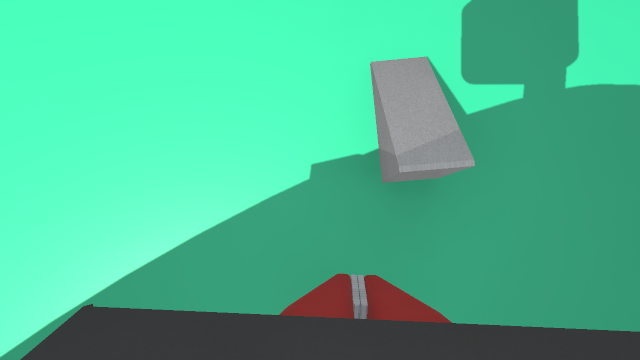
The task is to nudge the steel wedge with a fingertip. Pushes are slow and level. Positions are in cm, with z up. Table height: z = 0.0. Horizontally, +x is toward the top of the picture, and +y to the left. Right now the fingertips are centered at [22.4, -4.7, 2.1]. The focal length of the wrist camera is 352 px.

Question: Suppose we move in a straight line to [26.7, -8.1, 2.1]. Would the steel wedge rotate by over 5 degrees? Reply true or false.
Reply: true
